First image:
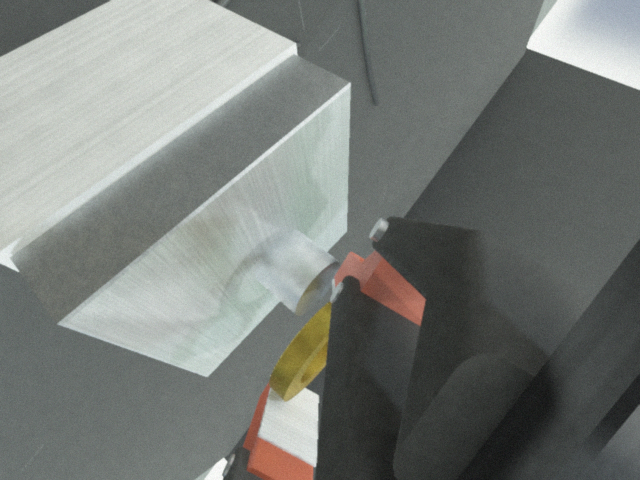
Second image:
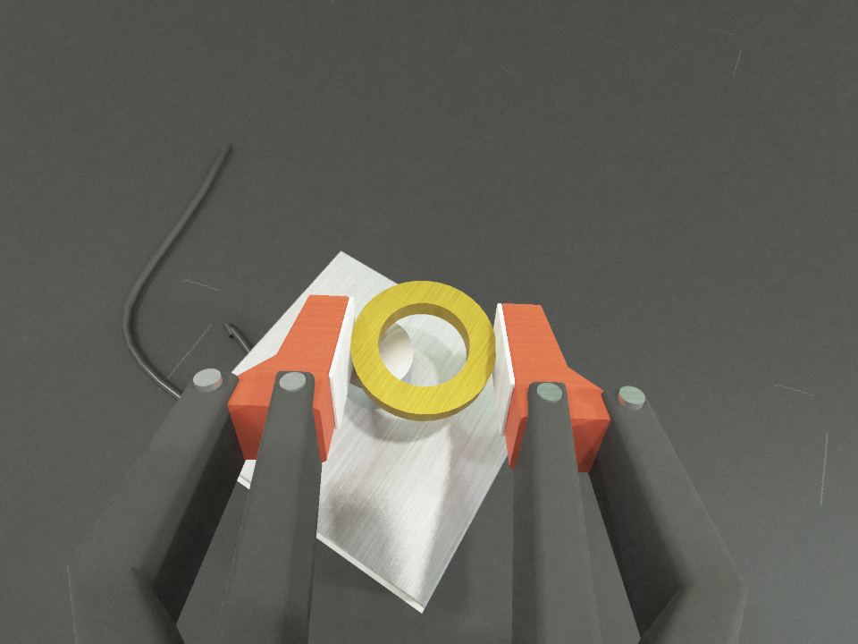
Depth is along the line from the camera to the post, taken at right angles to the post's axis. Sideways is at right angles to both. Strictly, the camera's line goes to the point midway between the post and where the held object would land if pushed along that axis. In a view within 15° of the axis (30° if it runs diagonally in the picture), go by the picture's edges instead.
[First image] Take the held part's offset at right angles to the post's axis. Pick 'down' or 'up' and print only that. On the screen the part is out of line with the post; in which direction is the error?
down
